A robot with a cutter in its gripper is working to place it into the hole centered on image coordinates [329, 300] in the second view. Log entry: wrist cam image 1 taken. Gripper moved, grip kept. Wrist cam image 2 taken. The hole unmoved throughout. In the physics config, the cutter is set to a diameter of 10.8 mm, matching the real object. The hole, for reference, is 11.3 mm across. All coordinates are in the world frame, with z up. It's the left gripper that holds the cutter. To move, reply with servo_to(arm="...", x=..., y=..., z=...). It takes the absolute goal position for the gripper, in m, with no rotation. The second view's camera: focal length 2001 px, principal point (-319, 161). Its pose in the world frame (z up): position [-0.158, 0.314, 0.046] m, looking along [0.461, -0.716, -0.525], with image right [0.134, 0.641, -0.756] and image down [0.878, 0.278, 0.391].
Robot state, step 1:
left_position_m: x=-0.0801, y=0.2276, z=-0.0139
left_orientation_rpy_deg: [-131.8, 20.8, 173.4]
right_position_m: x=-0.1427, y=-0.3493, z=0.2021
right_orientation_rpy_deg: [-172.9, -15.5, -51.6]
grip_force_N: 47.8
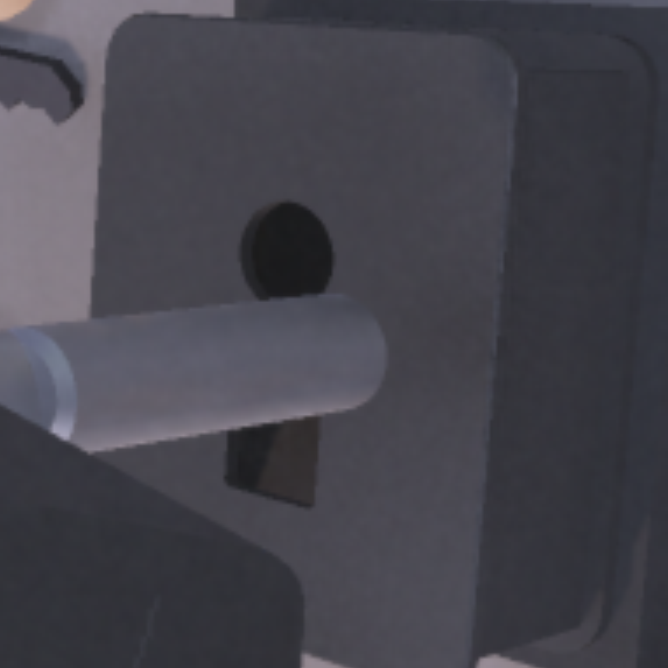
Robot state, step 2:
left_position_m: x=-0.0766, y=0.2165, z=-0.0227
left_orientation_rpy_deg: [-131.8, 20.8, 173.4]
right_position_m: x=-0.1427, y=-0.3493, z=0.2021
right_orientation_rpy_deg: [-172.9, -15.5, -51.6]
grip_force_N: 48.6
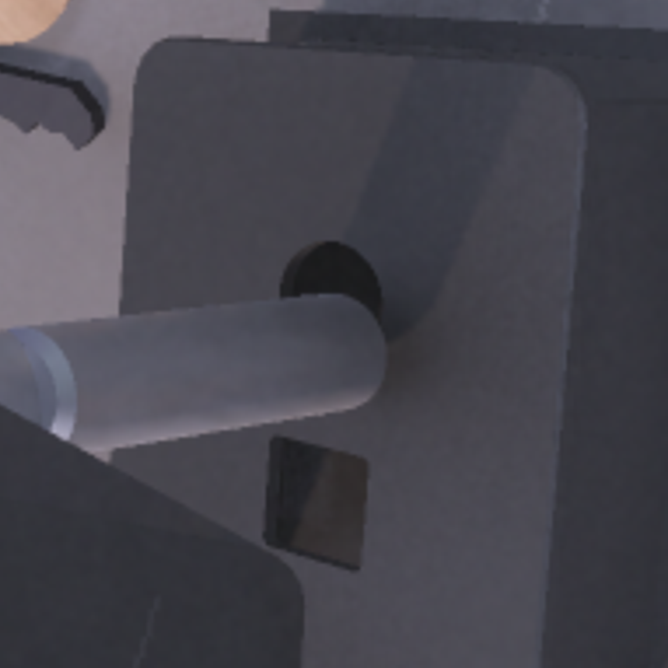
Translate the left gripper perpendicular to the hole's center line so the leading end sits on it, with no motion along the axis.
servo_to(arm="left", x=-0.0797, y=0.2126, z=-0.0242)

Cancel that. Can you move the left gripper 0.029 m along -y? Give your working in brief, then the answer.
Now at x=-0.0766, y=0.2165, z=-0.0227
Move by x=0.0000, y=-0.0290, z=0.0000
x: -0.0766 + 0.0000 = -0.0766
y: 0.2165 - 0.0290 = 0.1875
z: -0.0227 + 0.0000 = -0.0227
Final answer: servo_to(arm="left", x=-0.0766, y=0.1875, z=-0.0227)
